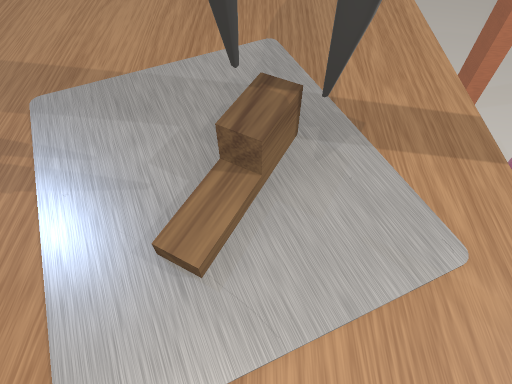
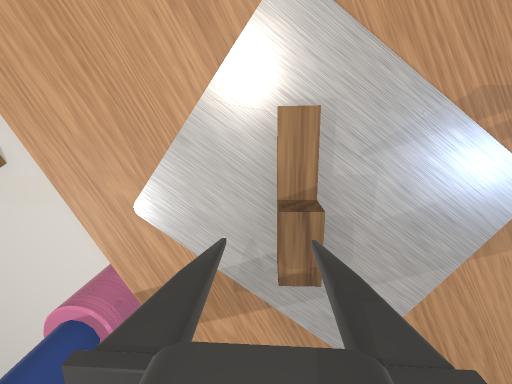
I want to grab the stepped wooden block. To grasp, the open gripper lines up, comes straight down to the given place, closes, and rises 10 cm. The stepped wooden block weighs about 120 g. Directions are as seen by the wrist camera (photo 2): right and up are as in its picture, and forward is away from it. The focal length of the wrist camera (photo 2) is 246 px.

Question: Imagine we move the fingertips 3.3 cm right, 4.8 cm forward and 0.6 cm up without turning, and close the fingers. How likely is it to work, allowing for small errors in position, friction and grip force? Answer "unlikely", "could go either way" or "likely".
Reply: could go either way

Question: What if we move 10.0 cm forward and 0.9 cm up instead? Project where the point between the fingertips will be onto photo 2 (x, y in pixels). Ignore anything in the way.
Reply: (263, 214)

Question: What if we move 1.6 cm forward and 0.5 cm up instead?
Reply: (267, 229)

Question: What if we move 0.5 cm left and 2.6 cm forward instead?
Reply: (260, 234)

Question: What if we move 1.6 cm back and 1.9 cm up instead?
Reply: (269, 214)
